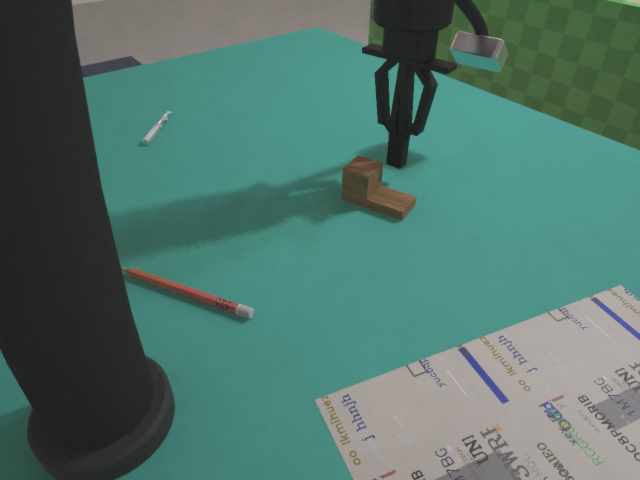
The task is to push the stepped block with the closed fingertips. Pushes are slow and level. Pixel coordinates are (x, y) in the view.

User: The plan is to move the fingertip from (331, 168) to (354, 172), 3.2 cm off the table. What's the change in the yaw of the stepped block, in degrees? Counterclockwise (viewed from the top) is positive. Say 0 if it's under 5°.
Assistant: 0
